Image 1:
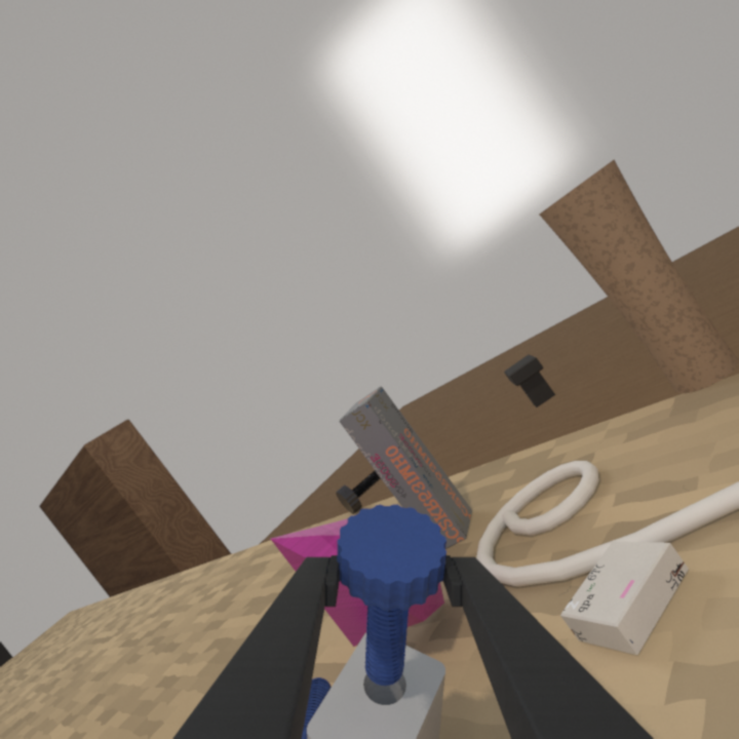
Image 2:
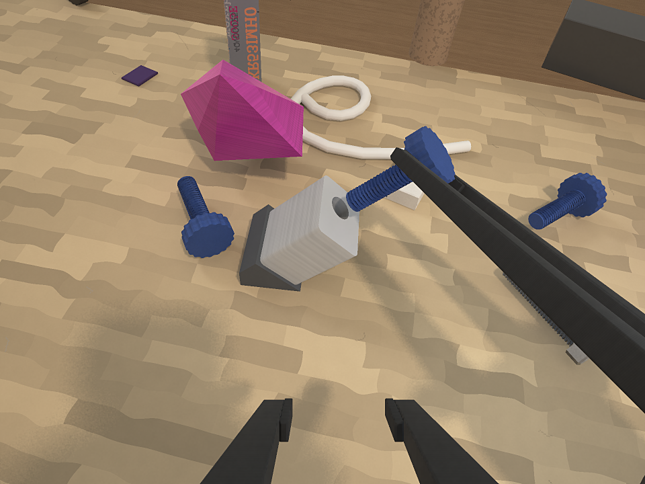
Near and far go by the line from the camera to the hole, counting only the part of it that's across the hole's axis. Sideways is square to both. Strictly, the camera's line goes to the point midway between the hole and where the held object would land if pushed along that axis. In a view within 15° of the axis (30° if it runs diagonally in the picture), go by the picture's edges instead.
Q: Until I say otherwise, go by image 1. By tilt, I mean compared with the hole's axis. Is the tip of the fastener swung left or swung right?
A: It's swung left.
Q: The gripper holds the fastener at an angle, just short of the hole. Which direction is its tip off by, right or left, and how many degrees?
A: Left, 2 degrees
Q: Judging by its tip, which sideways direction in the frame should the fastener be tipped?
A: Right
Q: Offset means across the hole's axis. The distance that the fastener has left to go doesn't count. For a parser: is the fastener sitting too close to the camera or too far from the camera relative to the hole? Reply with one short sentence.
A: It is too close to the camera.
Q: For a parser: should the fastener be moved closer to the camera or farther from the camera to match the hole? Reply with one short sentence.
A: It should be moved farther from the camera.
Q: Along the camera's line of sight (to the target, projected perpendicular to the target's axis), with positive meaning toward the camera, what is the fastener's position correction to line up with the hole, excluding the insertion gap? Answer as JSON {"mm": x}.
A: {"mm": -0.7}
